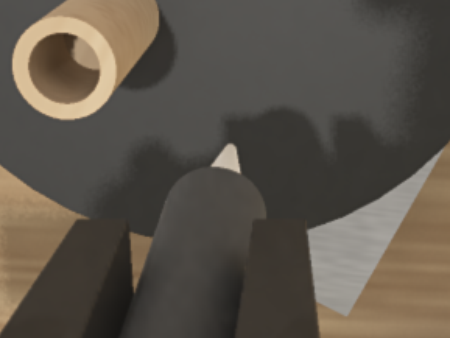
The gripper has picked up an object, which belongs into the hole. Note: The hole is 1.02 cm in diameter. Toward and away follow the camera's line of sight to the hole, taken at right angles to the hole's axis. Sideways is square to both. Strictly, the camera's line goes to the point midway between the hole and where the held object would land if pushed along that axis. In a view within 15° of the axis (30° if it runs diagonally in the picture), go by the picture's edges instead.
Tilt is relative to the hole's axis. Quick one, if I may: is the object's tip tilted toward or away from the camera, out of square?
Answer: Toward
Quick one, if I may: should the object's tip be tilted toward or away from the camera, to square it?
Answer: Away
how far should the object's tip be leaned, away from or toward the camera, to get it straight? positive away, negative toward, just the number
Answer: +3°
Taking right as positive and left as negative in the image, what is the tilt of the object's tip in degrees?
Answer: -2°
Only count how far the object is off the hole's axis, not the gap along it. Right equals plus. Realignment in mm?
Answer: -25.8 mm
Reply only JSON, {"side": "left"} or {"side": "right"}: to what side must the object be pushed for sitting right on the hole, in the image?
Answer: {"side": "left"}
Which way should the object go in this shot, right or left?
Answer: It should go left.
